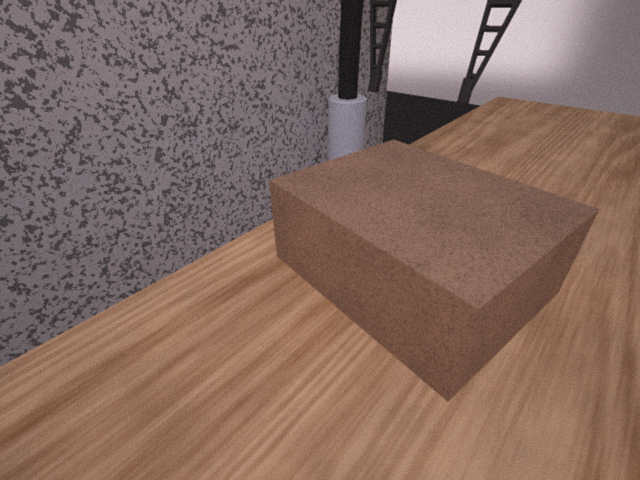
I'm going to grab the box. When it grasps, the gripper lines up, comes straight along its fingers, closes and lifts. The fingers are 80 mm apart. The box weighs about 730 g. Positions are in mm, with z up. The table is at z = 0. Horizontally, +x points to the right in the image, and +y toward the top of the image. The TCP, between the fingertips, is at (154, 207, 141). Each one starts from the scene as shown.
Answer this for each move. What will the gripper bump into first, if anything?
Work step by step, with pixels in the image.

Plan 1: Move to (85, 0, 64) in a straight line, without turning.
Path of the gripper's tip: (415, 97) to (357, 318)
Height above the table: 141 mm to 64 mm
After 163 mm, a finger hits the box at (327, 210).
Answer: The box

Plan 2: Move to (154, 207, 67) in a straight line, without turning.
Path of the gripper's tip: (415, 97) to (405, 170)
Height above the table: 141 mm to 67 mm
After 55 mm, a finger hits the box at (454, 162).
Answer: The box

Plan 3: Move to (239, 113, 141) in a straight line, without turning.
Path of the gripper's tip: (415, 97) to (560, 126)
Height above the table: 141 mm to 141 mm
Nothing is in the way.
Answer: Nothing

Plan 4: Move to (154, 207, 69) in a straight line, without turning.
Path of the gripper's tip: (415, 97) to (405, 168)
Height above the table: 141 mm to 69 mm
After 55 mm, a finger hits the box at (454, 162).
Answer: The box
